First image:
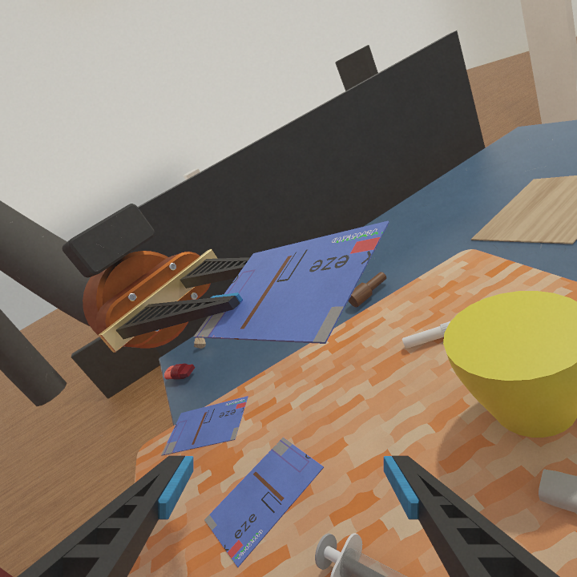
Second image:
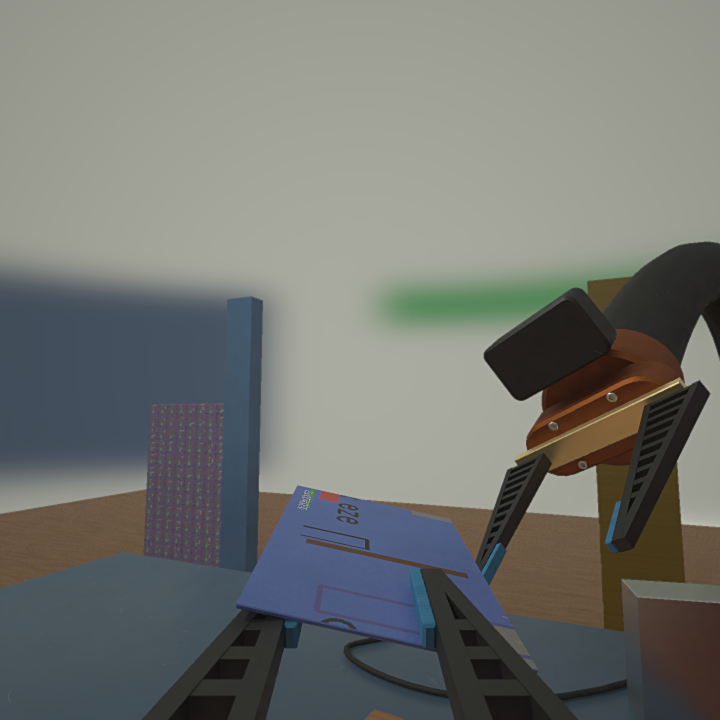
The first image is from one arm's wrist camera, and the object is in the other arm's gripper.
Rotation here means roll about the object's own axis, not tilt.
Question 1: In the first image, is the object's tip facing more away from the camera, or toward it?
Toward

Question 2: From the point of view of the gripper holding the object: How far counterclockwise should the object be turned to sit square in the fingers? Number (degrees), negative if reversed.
+12

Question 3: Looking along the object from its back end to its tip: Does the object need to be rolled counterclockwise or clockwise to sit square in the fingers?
Counterclockwise

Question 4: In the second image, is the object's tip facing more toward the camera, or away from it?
Away
